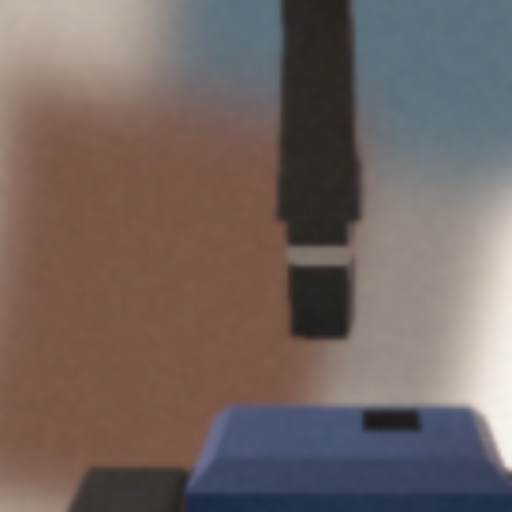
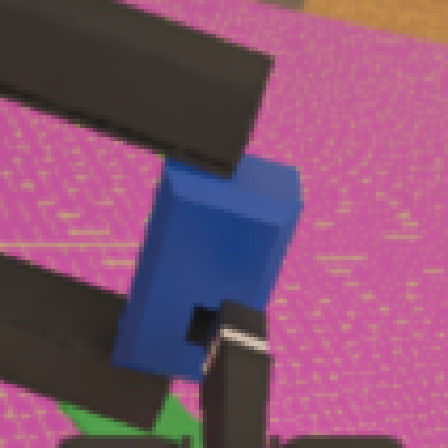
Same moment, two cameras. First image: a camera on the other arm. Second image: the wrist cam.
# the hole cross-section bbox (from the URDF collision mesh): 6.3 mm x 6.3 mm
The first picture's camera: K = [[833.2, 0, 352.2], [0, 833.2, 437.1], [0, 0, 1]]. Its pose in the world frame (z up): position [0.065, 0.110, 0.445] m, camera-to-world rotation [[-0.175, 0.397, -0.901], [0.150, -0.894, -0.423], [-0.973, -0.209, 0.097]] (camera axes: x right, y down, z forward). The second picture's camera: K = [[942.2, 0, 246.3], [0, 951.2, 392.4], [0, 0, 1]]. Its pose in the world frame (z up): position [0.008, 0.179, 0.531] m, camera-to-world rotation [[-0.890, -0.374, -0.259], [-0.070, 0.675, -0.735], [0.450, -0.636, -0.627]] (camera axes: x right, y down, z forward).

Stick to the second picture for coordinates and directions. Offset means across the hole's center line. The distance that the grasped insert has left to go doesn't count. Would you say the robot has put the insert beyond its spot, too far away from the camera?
No
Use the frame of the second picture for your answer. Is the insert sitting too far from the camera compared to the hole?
No
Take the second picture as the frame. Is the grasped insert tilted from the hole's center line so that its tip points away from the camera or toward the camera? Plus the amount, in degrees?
0 degrees
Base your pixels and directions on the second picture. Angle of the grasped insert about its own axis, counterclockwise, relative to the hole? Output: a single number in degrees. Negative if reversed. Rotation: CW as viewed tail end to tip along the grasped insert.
-6
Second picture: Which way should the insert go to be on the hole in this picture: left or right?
left
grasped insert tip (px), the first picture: (323, 331)
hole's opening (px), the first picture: (391, 420)
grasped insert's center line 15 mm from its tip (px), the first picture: (320, 184)
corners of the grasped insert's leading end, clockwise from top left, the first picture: (299, 322), (354, 324), (348, 340), (289, 339)
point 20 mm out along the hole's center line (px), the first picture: (395, 233)
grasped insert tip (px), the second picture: (236, 323)
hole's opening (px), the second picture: (210, 328)
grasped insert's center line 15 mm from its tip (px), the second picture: (235, 389)
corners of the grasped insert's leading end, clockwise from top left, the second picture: (223, 296), (267, 312), (249, 349), (206, 333)
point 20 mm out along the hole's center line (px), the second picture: (205, 412)
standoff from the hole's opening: 9.5 mm
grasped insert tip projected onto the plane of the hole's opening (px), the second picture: (237, 287)
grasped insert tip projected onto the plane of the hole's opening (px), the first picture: (324, 414)
